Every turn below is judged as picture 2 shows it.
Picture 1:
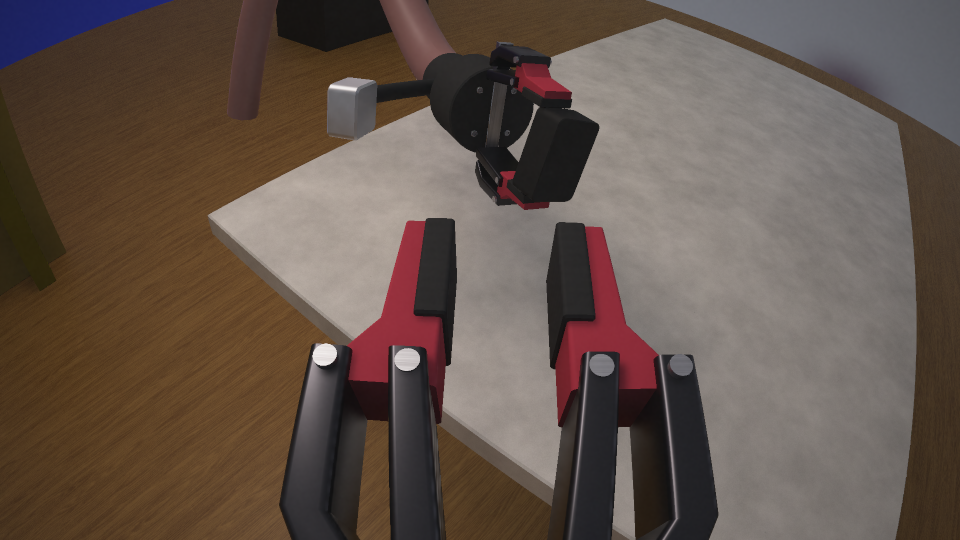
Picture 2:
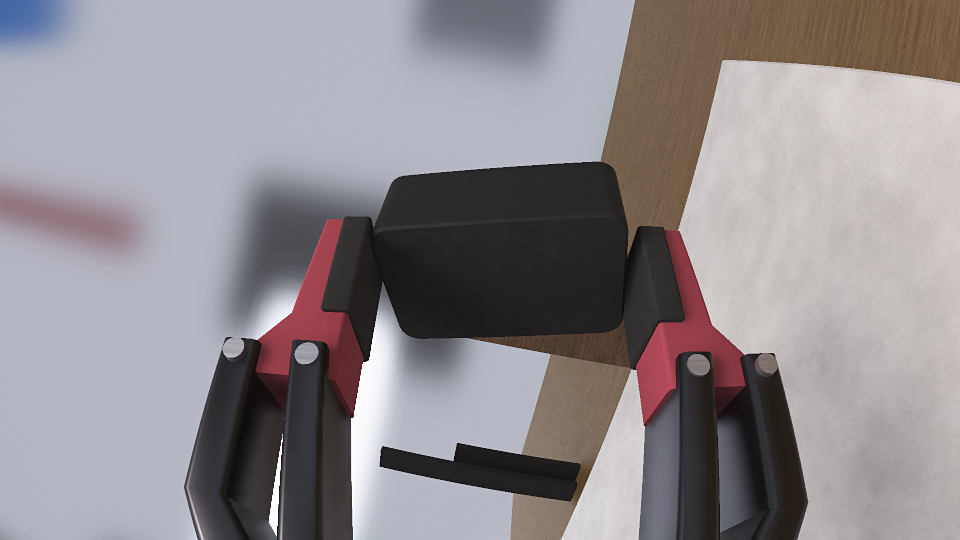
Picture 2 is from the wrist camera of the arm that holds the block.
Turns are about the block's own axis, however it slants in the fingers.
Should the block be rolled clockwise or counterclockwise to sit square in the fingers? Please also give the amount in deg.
9° clockwise

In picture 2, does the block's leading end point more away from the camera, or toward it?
away
